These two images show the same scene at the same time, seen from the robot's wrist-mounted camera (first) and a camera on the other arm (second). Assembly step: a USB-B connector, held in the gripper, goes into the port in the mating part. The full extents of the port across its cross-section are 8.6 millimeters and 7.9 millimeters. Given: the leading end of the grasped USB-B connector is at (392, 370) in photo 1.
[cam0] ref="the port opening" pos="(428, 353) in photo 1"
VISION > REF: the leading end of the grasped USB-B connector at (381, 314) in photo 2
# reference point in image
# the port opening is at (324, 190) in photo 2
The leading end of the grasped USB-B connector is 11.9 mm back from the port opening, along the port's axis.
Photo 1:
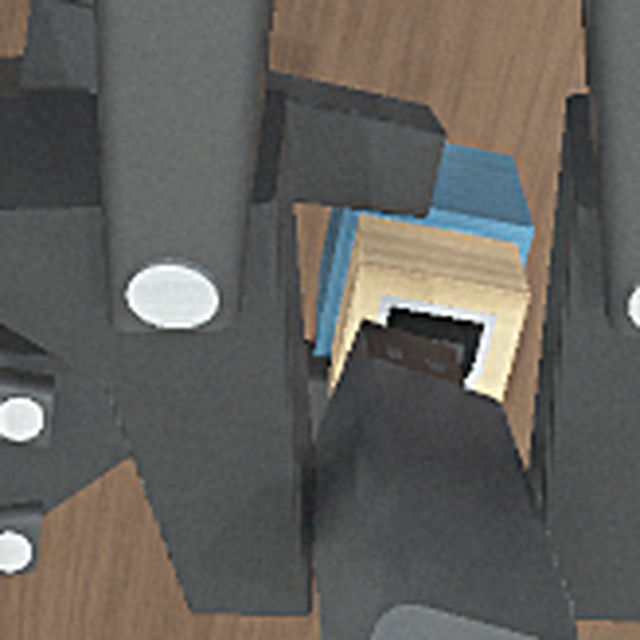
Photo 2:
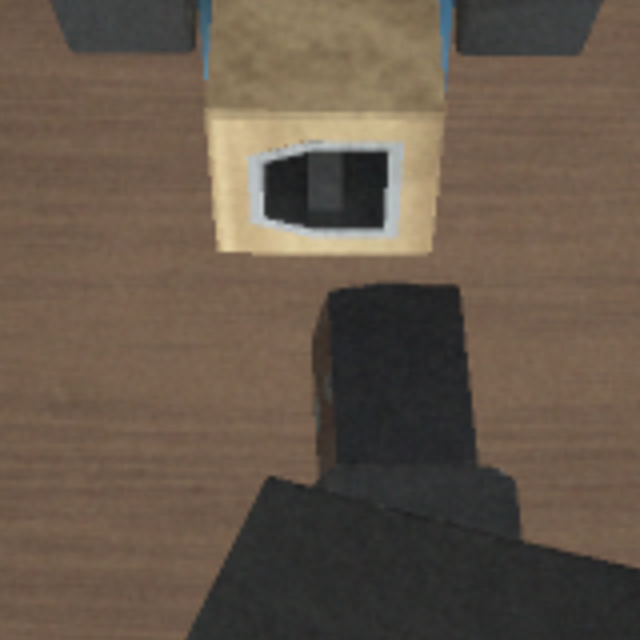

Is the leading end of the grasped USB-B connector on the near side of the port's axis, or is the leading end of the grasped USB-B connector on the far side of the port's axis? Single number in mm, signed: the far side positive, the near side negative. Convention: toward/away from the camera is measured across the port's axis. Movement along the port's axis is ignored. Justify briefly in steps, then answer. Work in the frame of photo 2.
Photo 2: tip at (381, 314), port at (324, 190)
Photo 1: tip at (392, 370), port at (428, 353)
Let g be the gap along the axis, d the offset away from photo 2's camera, and s the offset to the right in photo 2
s ≈ 3.4 mm
In photo 2 it looks 7.1 mm out along the axis: 0.81 g + 0.59 d - 0.01 s = 7.1
In photo 1 it looks -3.1 mm across the axis (right is positive): 0.96 d + 0.28 s = -3.1
Solving: g = 11.9 mm, d = -4.2 mm
Answer: -4.2

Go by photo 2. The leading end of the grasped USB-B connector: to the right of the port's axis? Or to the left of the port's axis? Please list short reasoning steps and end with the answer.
Tip at (381, 314), port at (324, 190)
Gap along the axis ≈ 11.9 mm
Pushed straight in, it lands at (378, 151)
Its miss has a component of 53.7 px right
Scale that way ≈ 15.86 px/mm
Offset = 53.7 / 15.86 = 3.4 mm
Answer: Right

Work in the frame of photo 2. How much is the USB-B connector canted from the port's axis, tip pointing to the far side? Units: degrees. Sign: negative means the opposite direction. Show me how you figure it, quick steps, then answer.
If it were straight, the USB-B connector would be seen about 59° from end-on
It's seen about 62° from end-on
Its back end leans 62 - 59 = 3° to the far side, so its tip points to the near side
Answer: -3

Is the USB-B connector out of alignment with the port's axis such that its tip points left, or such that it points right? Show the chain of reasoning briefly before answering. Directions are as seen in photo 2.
Tip at (381, 314)
10 mm back along its center line: (393, 474)
If it were straight, that would be at (384, 471)
The difference has a component of 9.5 px right
At about 18.46 px/mm, that's 9.5 / 18.46 = 0.5 mm
Its back end leans asin(0.5 / 10) = 3° that way, so its tip points left
Answer: Left

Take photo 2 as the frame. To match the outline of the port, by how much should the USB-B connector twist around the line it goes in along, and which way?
Anticlockwise, 9°.

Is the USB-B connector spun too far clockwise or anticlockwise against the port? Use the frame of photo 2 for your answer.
clockwise
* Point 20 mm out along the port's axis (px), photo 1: (438, 462)
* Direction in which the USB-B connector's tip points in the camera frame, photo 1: [-0.09, -0.56, 0.82]
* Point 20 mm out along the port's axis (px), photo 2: (323, 473)
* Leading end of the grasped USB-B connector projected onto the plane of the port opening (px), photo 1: (389, 312)
